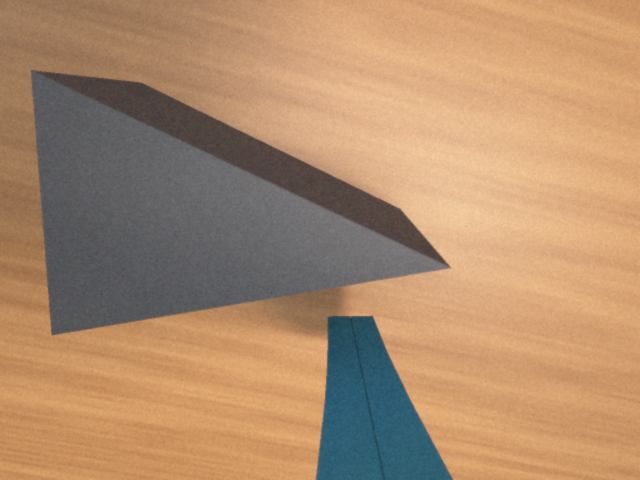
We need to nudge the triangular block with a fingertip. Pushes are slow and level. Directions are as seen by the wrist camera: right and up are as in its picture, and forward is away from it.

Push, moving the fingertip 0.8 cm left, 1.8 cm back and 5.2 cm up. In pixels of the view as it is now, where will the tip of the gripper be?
(314, 118)

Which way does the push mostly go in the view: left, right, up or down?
up

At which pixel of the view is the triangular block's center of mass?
(212, 204)

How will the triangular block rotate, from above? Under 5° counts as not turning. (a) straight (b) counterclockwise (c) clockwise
b

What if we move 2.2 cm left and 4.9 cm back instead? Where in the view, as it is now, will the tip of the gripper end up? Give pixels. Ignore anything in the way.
(207, 437)

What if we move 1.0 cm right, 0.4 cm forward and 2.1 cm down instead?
(385, 418)

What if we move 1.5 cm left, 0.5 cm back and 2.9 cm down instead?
(288, 467)

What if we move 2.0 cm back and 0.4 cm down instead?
(355, 386)

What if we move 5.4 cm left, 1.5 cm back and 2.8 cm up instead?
(106, 232)

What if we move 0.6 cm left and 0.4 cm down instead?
(326, 358)

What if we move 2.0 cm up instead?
(348, 264)
